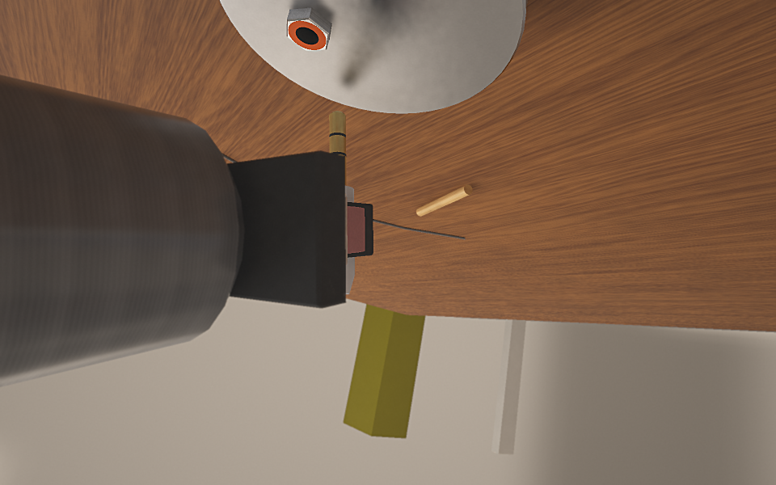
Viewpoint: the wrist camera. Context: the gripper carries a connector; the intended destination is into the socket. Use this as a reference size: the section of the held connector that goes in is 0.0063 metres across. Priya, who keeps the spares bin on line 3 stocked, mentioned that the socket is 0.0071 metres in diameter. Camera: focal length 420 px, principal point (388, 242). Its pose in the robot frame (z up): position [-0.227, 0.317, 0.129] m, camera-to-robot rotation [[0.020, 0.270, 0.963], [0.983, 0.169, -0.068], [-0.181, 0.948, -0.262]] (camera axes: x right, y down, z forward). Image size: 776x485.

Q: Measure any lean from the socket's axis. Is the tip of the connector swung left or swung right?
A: It's swung left.

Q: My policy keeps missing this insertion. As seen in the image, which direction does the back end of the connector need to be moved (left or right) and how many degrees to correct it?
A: Left, 13.4 degrees

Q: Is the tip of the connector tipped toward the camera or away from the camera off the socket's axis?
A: Toward

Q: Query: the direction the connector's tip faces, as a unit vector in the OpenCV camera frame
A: [-0.02, -0.99, 0.14]

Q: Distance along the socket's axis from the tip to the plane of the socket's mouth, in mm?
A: 2.9 mm

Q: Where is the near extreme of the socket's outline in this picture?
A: (308, 28)

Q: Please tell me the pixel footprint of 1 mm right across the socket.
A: 3.5

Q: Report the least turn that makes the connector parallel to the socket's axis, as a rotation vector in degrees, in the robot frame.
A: [12, -8, 0]

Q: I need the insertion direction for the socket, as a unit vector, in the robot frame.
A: [0.00, 0.00, -1.00]

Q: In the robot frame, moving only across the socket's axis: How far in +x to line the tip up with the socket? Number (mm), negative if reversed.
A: -35.9

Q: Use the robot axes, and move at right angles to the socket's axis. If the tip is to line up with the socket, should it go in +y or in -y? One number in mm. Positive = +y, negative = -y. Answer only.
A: -5.1

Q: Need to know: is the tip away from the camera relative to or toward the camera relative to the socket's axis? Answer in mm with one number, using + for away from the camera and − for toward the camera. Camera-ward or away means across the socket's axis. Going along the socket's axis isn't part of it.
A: 32.4

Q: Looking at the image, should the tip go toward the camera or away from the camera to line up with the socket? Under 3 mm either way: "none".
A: Toward

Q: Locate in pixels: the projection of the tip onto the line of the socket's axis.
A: (305, 43)

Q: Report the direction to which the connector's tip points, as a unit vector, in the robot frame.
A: [-0.13, -0.20, -0.97]

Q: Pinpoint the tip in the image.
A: (337, 113)

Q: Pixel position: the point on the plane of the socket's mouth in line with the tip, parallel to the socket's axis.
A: (339, 106)

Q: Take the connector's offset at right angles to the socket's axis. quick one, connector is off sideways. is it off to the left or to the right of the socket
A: to the right

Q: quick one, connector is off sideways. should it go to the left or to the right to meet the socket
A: to the left

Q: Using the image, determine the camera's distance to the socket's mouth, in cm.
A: 14.4 cm
